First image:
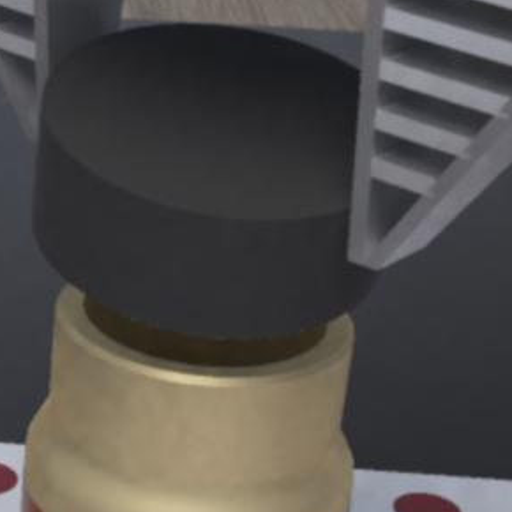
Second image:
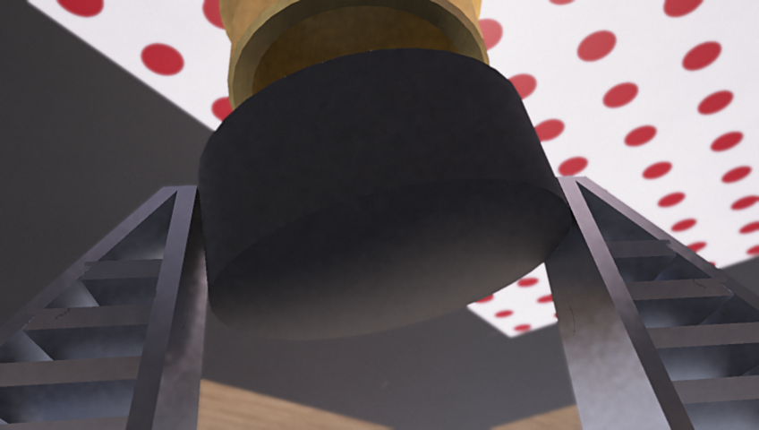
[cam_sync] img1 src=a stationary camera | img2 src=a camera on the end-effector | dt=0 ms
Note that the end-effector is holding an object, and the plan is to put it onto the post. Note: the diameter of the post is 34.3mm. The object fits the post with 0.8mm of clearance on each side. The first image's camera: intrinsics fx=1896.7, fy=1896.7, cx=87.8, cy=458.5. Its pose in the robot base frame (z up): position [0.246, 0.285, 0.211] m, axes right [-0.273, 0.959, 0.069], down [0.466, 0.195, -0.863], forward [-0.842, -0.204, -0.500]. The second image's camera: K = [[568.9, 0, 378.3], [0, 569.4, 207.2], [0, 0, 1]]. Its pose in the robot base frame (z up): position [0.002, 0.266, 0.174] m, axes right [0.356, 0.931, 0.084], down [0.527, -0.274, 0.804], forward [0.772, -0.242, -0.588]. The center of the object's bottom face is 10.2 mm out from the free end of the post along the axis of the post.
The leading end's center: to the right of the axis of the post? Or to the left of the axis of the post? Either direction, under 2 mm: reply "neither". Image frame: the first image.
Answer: neither

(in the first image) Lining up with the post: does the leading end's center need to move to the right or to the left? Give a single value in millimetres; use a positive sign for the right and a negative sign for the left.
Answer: 0.7

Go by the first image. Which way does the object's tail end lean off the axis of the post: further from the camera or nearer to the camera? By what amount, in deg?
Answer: Nearer, 11°

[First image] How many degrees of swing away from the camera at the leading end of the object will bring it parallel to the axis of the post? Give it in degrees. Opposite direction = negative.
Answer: -11

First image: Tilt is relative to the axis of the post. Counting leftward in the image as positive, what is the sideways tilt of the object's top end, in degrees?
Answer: -3°

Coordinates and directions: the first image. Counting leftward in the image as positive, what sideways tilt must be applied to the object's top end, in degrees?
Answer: 3°

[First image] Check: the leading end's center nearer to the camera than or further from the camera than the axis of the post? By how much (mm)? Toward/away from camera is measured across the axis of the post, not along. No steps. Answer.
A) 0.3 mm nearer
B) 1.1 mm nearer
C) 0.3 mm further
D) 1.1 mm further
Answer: B

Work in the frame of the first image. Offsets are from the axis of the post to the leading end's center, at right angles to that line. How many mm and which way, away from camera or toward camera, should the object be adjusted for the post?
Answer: 1.1 mm away from the camera.

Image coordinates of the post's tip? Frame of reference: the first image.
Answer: (205, 310)

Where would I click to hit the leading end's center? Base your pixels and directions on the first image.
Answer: (207, 231)

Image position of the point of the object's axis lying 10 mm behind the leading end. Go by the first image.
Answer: (220, 154)

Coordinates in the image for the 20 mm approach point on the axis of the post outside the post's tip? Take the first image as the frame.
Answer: (223, 145)

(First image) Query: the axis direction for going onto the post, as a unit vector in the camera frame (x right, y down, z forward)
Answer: [-0.07, 0.86, 0.50]

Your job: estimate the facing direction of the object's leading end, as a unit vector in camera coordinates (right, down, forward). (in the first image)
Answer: [-0.10, 0.75, 0.65]

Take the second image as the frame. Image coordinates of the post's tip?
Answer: (361, 99)

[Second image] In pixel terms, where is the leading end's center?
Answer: (366, 165)

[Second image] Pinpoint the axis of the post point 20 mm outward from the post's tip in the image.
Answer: (373, 225)

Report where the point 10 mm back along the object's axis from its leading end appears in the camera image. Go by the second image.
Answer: (385, 237)

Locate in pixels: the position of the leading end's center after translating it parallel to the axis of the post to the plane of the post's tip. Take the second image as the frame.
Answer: (361, 107)

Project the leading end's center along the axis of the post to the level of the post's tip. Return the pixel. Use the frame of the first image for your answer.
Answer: (198, 314)

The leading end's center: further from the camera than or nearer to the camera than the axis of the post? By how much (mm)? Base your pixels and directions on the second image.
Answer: Further, 1.3 mm

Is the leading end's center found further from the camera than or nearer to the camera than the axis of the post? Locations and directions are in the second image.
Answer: Further

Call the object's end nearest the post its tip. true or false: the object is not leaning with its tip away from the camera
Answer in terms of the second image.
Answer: true

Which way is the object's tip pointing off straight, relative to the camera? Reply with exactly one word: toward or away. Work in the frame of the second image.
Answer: toward
